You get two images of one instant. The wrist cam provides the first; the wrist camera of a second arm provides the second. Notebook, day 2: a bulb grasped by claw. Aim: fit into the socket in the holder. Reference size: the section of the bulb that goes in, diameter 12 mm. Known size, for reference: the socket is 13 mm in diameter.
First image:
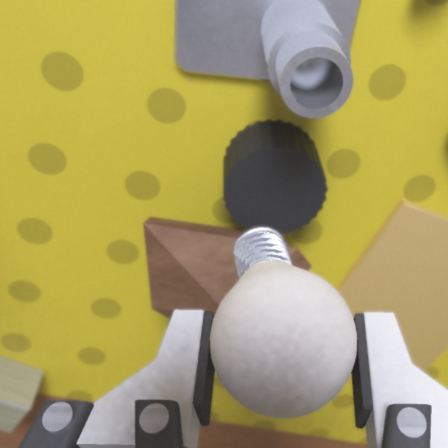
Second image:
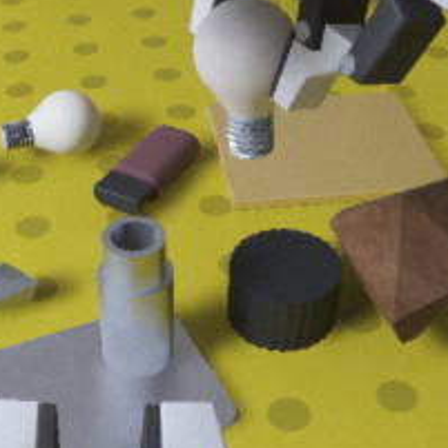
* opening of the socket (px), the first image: (316, 83)
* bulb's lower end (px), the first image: (259, 247)
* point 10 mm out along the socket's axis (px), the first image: (323, 100)
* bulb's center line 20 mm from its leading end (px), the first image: (275, 310)
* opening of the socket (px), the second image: (133, 236)
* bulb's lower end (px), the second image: (251, 148)
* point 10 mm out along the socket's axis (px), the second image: (132, 207)
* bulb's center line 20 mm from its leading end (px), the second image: (249, 78)
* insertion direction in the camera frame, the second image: [0.06, 0.78, 0.62]
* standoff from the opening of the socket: 28.1 mm
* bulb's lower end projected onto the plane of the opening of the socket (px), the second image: (247, 233)
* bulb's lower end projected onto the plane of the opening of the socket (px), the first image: (253, 181)
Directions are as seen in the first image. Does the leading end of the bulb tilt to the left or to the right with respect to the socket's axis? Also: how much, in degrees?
6° left
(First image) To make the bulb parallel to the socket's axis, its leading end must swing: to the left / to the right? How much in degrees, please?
6° right
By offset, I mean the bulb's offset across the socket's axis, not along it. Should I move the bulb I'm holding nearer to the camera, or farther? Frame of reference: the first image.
I should move it nearer.
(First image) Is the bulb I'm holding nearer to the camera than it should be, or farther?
It's farther than it should be.
